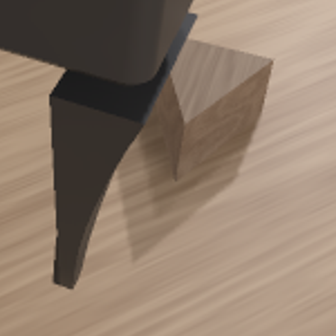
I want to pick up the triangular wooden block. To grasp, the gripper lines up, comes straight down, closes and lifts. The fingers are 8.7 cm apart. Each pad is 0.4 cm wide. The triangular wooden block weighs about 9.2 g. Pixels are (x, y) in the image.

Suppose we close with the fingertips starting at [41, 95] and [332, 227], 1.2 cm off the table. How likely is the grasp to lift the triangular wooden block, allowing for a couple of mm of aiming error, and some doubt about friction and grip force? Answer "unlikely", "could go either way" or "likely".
could go either way
